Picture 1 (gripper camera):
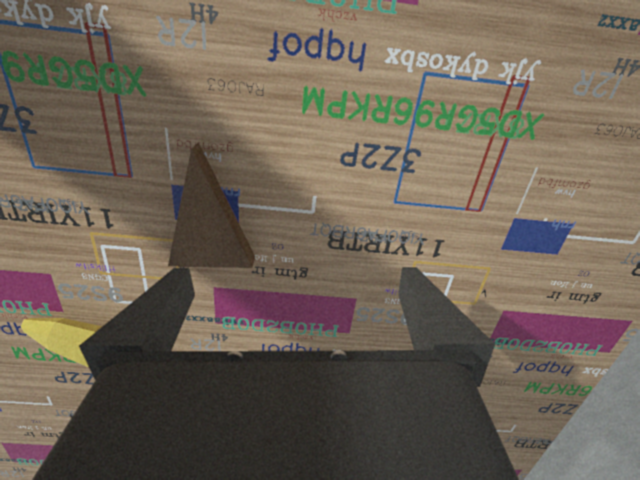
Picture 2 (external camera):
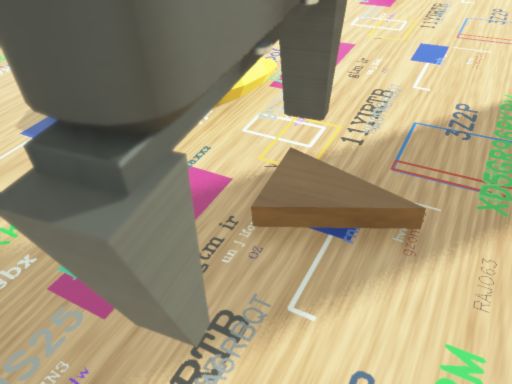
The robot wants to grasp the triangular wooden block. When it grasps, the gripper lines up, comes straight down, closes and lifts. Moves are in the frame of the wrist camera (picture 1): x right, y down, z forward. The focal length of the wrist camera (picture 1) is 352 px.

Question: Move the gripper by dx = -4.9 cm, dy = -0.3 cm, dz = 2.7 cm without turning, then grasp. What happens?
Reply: The fingers miss it, and close on air.

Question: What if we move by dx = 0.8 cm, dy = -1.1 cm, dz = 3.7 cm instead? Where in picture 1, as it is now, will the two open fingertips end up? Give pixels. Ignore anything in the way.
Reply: (228, 254) and (398, 254)

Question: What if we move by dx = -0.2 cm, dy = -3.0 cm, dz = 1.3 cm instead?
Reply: (197, 220) and (389, 219)

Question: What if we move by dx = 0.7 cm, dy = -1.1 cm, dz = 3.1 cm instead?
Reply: (223, 256) and (399, 255)

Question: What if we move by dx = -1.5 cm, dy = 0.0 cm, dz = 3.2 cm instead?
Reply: (186, 274) and (361, 274)
